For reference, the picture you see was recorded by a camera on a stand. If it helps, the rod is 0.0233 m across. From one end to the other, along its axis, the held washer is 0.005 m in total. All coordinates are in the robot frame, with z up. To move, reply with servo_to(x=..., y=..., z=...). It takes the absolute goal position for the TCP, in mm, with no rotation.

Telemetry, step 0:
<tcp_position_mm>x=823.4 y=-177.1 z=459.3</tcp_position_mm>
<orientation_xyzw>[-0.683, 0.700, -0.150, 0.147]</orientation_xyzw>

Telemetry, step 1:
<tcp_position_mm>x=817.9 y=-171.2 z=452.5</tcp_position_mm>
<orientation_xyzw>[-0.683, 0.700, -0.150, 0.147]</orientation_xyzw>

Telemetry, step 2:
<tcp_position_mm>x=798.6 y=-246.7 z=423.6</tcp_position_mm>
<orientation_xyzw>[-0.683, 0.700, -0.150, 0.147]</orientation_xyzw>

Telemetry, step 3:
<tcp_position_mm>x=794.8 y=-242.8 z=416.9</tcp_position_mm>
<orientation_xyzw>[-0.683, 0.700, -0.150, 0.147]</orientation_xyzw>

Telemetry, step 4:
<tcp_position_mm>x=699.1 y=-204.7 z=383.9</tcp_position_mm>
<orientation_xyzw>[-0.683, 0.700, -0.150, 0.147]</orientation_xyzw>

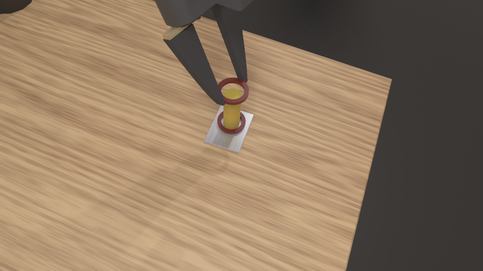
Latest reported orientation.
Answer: [-0.683, 0.700, -0.150, 0.147]
